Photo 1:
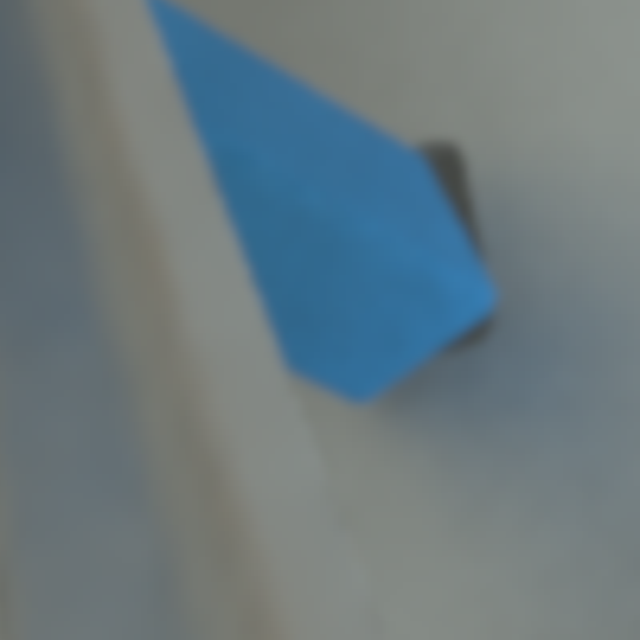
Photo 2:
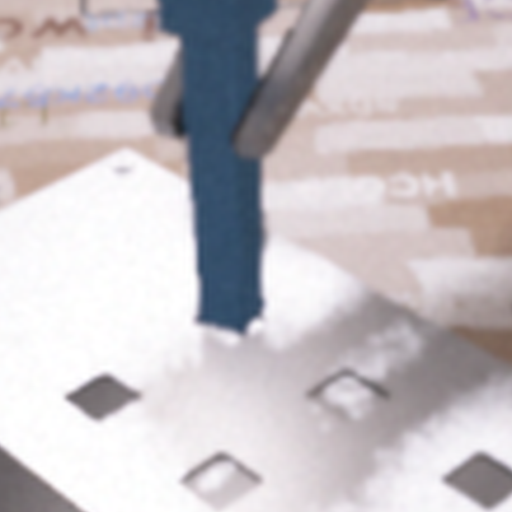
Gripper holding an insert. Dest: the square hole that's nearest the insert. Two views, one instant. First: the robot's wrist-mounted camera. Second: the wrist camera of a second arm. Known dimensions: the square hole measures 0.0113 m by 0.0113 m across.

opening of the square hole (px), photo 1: (388, 259)
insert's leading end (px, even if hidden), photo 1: (390, 277)
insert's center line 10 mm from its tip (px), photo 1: (293, 224)
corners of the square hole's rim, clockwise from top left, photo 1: (286, 186), (459, 132), (499, 338), (316, 388)
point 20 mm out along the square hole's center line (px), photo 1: (189, 150)
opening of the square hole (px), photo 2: (227, 320)
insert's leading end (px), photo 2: (231, 317)
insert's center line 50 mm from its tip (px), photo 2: (221, 88)
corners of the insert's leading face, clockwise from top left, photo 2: (221, 298), (263, 310), (242, 337), (199, 324)
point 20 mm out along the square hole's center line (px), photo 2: (224, 234)
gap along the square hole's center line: 0.2 mm
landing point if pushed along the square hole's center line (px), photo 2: (231, 318)
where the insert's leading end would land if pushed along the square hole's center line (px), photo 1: (391, 278)

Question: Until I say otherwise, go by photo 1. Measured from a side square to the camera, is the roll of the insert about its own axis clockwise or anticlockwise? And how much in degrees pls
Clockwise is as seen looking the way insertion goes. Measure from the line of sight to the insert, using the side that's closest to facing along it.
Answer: clockwise, 31.8 degrees

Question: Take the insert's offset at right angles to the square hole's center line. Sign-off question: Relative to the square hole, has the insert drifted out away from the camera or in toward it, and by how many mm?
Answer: In toward the camera, 0.7 mm

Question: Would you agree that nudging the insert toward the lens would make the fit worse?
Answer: Yes

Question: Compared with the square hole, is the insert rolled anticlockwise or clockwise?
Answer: anticlockwise

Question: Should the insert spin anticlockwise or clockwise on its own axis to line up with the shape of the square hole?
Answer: clockwise
